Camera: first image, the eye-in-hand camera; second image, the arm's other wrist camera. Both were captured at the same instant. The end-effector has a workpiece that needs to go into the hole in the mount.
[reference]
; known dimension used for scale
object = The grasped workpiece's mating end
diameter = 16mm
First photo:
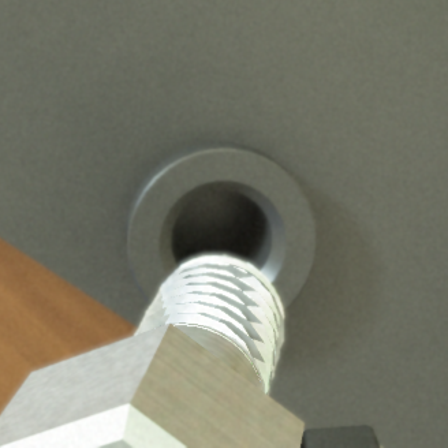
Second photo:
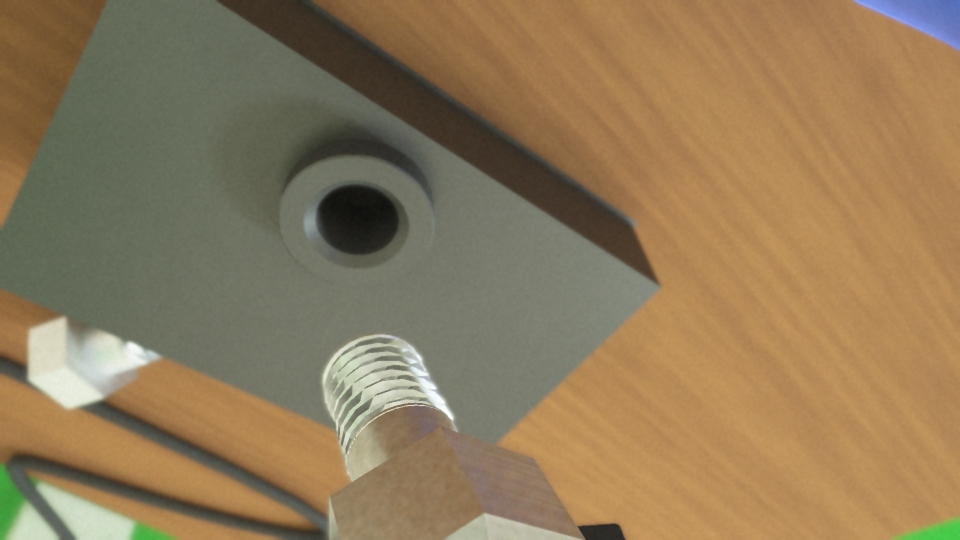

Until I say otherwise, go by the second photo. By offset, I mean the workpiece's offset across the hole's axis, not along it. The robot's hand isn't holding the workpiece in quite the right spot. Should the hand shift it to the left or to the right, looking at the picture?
It should shift it to the left.
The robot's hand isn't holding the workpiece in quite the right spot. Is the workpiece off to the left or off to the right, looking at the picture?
It's off to the right.
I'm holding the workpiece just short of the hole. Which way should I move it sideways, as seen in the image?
Left.
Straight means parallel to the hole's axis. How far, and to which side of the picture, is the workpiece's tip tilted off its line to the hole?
14.9° to the left
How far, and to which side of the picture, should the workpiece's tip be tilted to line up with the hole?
14.9° to the right
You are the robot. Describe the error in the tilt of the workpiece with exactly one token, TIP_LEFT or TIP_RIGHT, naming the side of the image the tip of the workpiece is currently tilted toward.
TIP_LEFT
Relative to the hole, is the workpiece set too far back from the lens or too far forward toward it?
Too far back from the lens, 1.5 mm.
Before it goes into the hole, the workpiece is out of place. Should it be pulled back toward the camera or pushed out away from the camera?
Pulled back
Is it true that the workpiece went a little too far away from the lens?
Yes
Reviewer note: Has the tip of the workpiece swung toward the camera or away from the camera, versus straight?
The tip has swung 9.2° away from the camera.
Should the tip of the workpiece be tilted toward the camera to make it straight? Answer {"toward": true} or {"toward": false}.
{"toward": true}
